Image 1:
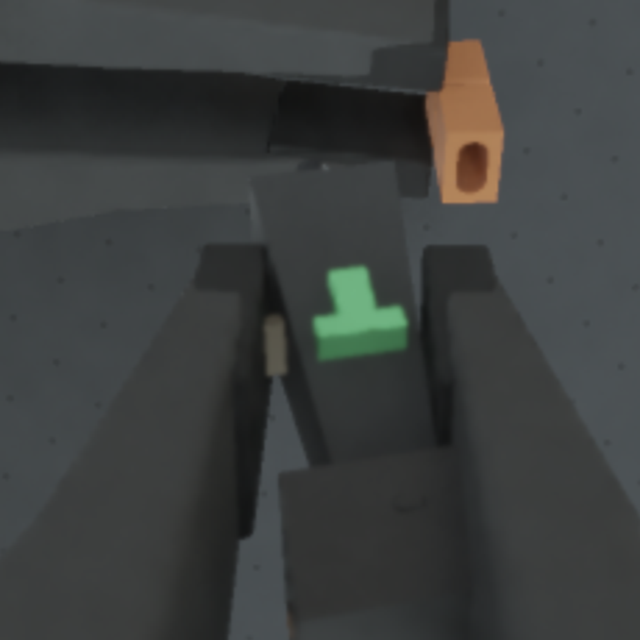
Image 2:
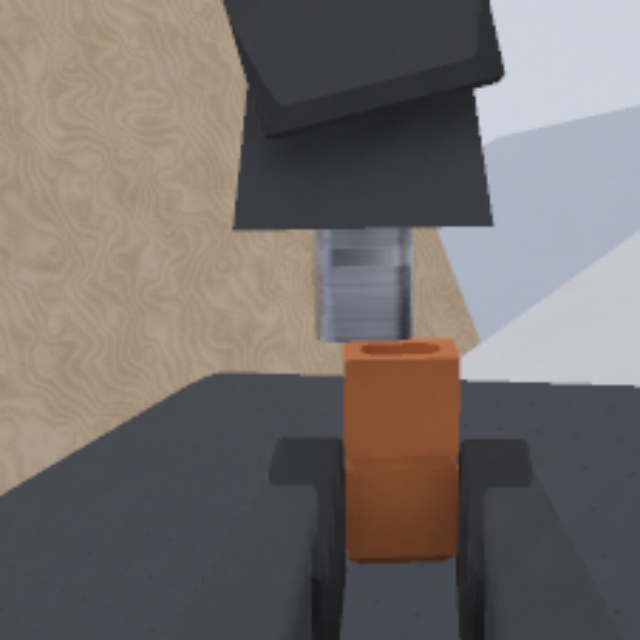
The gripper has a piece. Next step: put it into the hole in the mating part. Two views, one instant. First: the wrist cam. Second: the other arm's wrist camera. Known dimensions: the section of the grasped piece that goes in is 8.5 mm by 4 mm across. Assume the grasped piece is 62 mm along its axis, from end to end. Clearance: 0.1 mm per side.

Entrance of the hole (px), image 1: (472, 168)
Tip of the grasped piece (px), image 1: (311, 184)
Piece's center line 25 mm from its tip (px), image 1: (345, 331)
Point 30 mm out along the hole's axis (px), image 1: (508, 338)
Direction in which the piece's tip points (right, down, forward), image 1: [-0.18, -0.55, 0.82]
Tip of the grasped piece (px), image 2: (364, 338)
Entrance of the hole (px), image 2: (400, 348)
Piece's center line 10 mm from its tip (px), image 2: (362, 222)
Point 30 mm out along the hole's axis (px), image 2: (399, 63)
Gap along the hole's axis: 7.5 mm
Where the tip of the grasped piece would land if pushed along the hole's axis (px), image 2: (365, 420)
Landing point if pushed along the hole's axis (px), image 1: (310, 147)
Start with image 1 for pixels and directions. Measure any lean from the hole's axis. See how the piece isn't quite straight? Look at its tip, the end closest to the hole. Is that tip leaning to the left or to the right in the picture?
Left
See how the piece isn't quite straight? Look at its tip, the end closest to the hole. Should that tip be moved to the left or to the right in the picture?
Right
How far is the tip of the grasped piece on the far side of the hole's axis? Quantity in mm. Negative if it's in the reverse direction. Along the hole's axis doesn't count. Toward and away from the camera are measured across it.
-6.6
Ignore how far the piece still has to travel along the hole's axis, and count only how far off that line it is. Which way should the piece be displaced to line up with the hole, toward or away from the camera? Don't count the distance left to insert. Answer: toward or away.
away
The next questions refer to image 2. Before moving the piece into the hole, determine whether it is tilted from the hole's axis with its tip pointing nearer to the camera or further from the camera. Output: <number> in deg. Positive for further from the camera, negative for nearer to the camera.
-8
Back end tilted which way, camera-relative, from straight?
Away from the camera.
